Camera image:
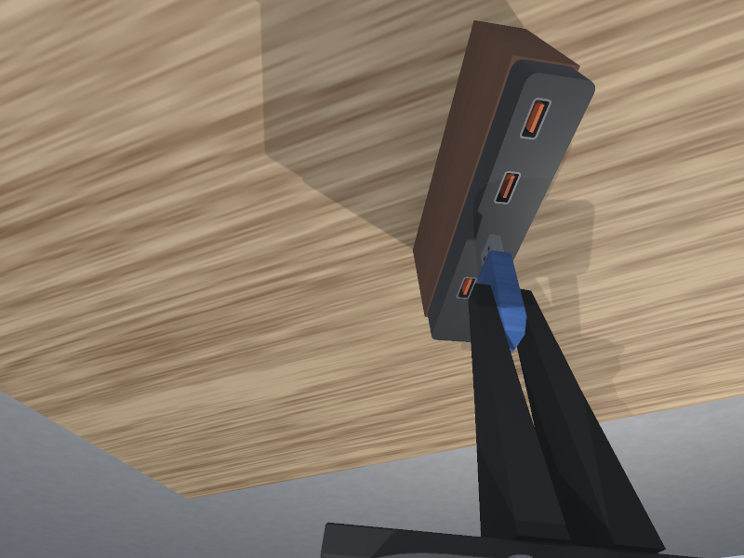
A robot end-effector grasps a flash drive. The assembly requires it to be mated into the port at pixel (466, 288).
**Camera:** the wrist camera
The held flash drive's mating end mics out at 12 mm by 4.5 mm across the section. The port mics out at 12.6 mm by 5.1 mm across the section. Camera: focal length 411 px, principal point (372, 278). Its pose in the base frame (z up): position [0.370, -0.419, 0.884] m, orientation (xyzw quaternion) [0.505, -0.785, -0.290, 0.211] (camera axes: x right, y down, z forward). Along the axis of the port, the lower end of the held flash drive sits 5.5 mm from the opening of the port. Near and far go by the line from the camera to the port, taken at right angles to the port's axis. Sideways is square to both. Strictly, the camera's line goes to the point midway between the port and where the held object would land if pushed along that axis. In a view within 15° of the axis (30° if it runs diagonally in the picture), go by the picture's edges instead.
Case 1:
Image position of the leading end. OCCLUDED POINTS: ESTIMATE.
(490, 245)
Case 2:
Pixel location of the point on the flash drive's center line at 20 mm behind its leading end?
(496, 279)
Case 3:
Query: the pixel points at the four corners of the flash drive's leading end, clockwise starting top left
(489, 233), (500, 235), (490, 257), (480, 255)
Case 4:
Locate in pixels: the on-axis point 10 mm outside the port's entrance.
(470, 303)
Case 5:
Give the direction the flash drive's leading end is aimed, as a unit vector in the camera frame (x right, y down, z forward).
[0.08, -0.70, 0.71]
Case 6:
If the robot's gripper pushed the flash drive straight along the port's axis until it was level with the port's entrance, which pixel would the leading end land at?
(487, 237)
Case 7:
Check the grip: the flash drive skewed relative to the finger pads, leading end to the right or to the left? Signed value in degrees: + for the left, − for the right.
-2
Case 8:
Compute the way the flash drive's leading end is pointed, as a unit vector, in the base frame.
[0.00, -0.12, -0.99]
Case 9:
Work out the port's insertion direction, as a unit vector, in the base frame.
[0.00, 0.00, -1.00]
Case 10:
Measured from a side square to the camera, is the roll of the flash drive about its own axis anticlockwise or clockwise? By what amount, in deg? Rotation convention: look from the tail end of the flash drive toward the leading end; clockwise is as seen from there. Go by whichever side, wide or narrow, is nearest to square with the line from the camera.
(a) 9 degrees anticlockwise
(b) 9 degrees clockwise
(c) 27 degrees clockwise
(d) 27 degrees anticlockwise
c
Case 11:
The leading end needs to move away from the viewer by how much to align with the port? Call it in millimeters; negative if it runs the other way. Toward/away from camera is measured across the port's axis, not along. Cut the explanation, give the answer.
+25
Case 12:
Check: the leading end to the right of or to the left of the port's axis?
Right
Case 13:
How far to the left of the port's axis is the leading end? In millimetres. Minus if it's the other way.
-16
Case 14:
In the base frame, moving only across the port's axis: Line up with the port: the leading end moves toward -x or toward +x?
-x
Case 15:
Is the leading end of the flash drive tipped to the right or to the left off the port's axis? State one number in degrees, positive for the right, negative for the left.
+7
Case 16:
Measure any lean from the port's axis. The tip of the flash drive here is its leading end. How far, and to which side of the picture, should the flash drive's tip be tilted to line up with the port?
7° to the left
